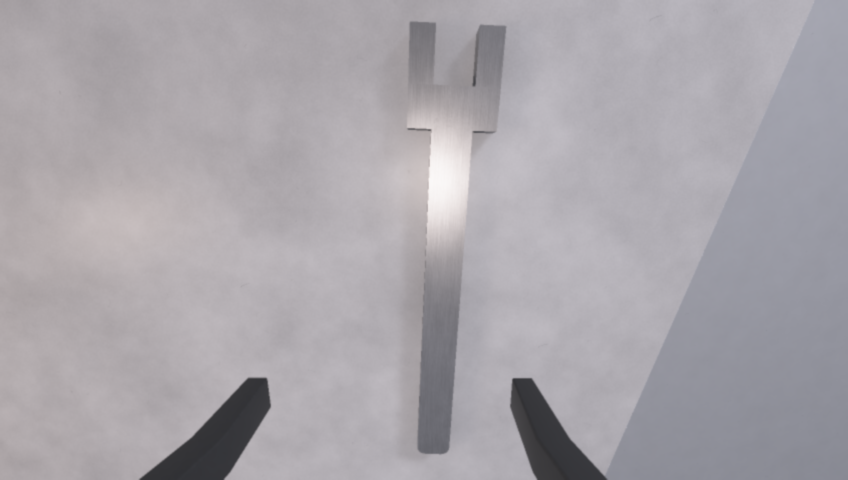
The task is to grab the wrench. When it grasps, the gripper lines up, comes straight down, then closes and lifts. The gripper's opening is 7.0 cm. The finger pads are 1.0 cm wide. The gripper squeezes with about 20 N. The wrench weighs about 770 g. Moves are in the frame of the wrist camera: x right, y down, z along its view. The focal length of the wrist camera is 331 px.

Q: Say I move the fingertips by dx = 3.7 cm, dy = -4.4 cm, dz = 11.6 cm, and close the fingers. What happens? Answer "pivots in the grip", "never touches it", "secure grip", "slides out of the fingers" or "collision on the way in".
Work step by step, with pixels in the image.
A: Open fingertips: (412, 240) and (521, 240)
Their height above the table: 0.4 cm
Way in: clear.
The fingers overlap it by 1.0 cm from their tips.
Width at the pads: 2.3 cm
Once gripped, the pads press on it head-on.
Weight: about 770 g
Center of mass: (444, 250), 0.6 cm horizontally from the middle of where it's gripped
The pads can hold that.
Answer: secure grip

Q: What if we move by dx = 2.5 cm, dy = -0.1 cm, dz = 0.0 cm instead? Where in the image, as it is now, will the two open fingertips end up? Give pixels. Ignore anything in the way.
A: (355, 391) and (597, 391)

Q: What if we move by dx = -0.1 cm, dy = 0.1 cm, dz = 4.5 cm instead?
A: (316, 346) and (480, 346)

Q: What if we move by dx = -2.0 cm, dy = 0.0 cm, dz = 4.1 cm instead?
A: (267, 346) and (435, 347)

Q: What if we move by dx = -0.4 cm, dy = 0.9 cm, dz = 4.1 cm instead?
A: (307, 367) and (476, 367)
